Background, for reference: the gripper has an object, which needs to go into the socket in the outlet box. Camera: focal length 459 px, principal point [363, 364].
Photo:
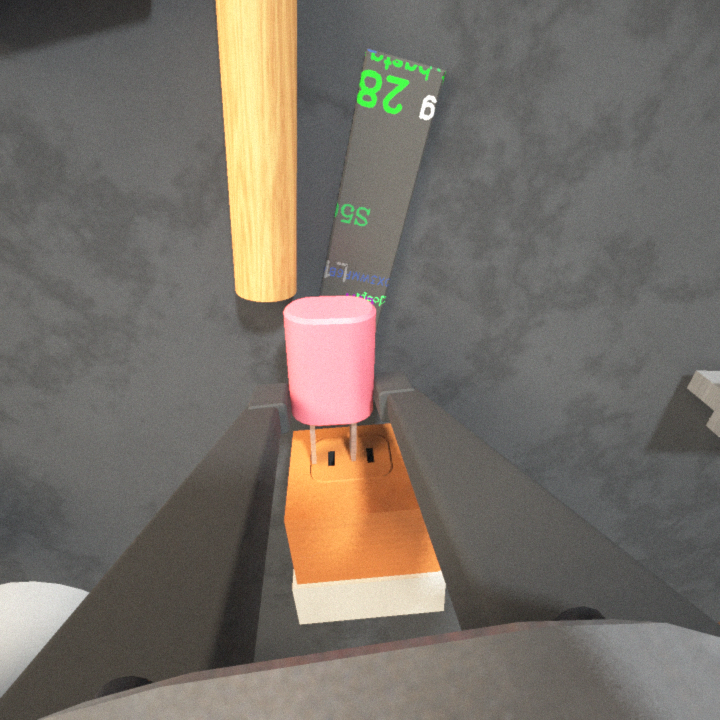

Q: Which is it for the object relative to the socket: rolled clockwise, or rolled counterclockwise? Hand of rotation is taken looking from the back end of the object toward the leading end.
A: counterclockwise
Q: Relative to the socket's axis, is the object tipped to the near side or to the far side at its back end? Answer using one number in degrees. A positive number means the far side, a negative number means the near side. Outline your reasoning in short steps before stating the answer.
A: Leading end at [333, 456]
50 mm back along its center line: [330, 317]
If it were straight, that would be at [318, 318]
The difference has a component of 0.0 px to the far side
At about 1.55 px/mm, that's 0.0 / 1.55 = 0.0 mm
Its back end leans asin(0.0 / 50) = 0° that way
Final answer: 0
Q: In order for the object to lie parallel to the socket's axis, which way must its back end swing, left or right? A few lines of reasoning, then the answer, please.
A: Leading end at [333, 456]
50 mm back along its center line: [330, 317]
If it were straight, that would be at [318, 318]
The difference has a component of 12.3 px right
At about 3.69 px/mm, that's 12.3 / 3.69 = 3.3 mm
Its back end leans asin(3.3 / 50) = 4° that way, so its leading end points left
Final answer: left
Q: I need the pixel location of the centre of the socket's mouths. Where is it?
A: [350, 456]
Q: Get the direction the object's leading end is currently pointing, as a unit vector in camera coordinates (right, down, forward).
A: [-0.02, 0.86, 0.51]
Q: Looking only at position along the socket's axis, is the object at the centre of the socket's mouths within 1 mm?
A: yes
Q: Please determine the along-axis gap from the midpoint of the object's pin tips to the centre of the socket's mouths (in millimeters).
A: 0.6 mm
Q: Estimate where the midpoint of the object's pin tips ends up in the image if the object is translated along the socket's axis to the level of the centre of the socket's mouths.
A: [333, 458]
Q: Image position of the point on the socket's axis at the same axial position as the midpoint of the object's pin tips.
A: [350, 455]
